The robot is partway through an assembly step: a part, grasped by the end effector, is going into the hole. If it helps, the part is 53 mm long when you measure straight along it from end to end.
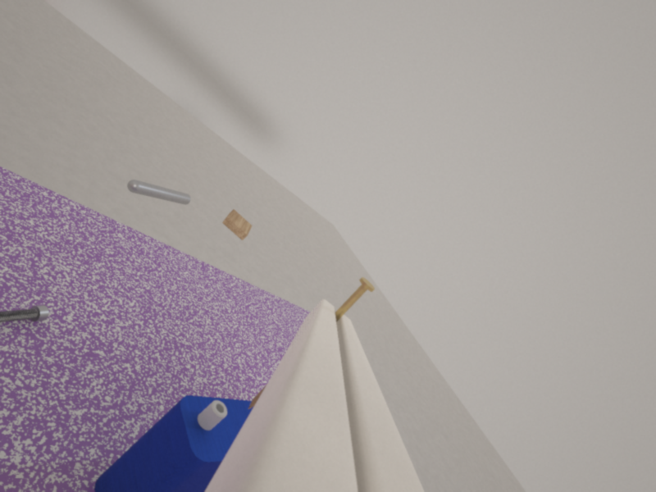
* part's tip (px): (248,408)
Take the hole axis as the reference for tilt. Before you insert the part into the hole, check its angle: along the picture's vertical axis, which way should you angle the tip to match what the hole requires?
Up
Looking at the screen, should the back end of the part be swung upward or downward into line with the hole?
downward
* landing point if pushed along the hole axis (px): (227,427)
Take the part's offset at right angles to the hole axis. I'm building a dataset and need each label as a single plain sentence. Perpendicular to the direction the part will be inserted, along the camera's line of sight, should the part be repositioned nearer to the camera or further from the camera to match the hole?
It should be repositioned further from the camera.
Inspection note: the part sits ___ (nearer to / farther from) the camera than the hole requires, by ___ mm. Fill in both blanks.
Nearer to, 2.9 mm
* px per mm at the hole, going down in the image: 3.2
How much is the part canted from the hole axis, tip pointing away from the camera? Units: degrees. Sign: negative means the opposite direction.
+1
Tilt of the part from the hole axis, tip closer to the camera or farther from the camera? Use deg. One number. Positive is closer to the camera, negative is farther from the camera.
-1
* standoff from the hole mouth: 9.4 mm
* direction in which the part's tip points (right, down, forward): [-0.66, 0.73, 0.20]
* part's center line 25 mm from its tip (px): (302,352)
